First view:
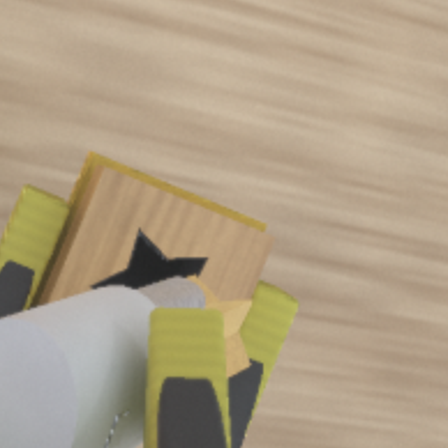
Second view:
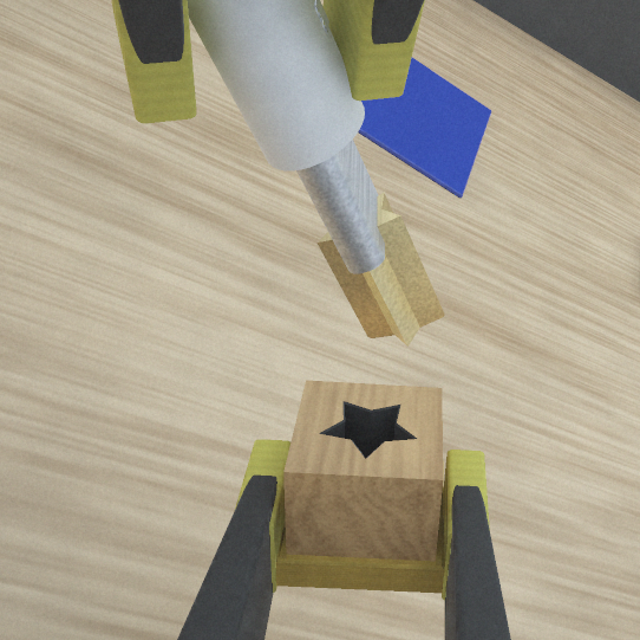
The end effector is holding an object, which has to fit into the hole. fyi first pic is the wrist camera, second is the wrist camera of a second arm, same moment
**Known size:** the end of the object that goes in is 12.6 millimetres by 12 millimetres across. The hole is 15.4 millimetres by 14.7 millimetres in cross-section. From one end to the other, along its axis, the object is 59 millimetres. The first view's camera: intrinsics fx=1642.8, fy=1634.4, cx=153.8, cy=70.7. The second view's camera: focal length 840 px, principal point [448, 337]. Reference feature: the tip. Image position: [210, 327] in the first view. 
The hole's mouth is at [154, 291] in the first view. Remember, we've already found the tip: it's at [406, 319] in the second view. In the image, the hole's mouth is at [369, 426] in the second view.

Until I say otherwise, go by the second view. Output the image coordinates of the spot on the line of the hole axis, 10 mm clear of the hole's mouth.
[371, 377]
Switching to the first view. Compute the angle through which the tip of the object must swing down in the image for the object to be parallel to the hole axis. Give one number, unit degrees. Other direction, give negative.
+2
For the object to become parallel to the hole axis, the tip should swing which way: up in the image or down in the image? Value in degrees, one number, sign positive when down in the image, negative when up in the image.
+2
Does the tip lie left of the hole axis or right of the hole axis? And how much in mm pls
Right, 4.7 mm
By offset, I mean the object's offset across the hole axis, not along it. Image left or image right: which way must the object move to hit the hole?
Image left
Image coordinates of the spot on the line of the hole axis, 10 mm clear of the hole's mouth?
[161, 298]
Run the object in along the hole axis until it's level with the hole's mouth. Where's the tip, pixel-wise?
[189, 309]
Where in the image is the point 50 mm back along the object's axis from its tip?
[42, 402]
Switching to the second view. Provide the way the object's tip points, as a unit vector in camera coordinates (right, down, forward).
[0.32, 0.70, 0.64]
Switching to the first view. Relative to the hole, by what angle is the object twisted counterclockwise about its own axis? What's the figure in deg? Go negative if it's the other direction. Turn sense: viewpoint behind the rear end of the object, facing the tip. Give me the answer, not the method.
+2
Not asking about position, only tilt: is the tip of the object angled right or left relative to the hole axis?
Right
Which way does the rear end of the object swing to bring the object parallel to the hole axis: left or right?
Right
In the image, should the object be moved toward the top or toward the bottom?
Top
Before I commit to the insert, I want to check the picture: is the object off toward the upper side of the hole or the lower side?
It's off toward the lower side in the picture.
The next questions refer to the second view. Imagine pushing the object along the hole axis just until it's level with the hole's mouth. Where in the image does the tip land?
[400, 429]
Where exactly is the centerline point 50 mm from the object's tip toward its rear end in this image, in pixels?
[259, 18]
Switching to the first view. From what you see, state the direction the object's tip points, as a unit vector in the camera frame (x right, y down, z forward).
[0.34, 0.01, 0.94]
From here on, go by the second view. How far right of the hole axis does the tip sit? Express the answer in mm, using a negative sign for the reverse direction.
+5.3
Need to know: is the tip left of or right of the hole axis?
Right
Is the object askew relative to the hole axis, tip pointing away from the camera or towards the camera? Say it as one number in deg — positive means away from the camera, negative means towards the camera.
+12
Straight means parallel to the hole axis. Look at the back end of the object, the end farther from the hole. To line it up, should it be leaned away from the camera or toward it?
Away
